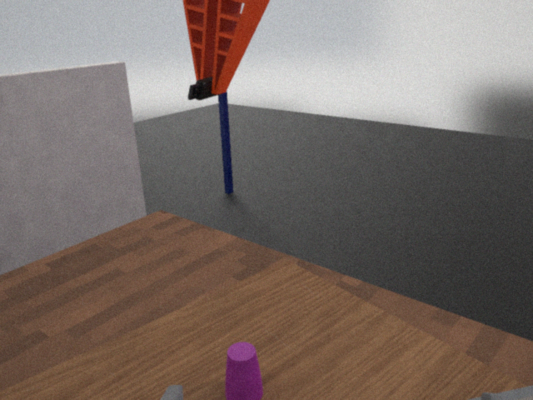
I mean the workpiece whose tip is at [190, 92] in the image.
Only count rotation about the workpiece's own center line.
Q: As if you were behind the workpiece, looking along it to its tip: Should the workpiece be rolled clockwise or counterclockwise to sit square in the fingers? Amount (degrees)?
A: 6° clockwise
